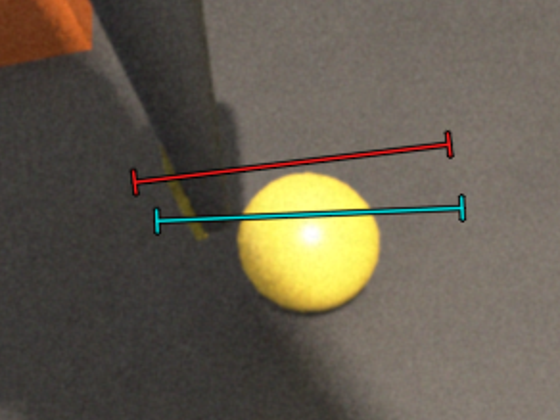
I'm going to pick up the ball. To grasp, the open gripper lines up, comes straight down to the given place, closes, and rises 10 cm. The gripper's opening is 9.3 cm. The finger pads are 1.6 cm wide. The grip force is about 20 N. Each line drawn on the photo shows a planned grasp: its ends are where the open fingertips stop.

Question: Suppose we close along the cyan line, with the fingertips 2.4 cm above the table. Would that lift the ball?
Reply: Yes.
